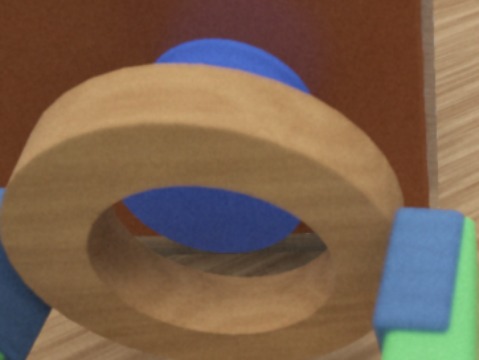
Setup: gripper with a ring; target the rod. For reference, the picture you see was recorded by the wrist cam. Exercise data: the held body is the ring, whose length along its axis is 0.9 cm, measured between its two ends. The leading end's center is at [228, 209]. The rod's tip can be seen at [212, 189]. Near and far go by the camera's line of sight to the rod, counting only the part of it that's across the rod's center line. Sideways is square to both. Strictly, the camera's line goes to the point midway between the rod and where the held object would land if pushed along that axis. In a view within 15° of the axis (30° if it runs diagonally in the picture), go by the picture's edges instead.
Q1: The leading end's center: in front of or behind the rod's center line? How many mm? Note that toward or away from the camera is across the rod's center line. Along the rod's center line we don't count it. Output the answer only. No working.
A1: 7 mm in front

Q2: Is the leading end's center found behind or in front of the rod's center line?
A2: in front

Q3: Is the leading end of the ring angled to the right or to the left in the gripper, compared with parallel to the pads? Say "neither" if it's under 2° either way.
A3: left

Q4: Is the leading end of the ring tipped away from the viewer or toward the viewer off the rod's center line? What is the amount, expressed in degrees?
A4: 3.2° toward

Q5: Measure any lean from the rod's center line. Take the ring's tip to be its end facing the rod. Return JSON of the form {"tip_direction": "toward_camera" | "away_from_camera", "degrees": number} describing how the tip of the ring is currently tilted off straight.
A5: {"tip_direction": "toward_camera", "degrees": 3.2}

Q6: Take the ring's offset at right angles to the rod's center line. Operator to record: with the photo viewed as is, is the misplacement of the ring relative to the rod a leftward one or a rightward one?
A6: Rightward

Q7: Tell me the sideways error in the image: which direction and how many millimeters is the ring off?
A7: Right, 2 mm

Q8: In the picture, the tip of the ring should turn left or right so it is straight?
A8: right

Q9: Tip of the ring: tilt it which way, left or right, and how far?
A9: 2.0° to the right
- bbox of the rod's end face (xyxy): [111, 114, 306, 252]
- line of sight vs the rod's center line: 43.5°
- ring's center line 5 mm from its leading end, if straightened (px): [221, 238]
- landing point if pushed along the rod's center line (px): [241, 159]
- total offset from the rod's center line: 7 mm
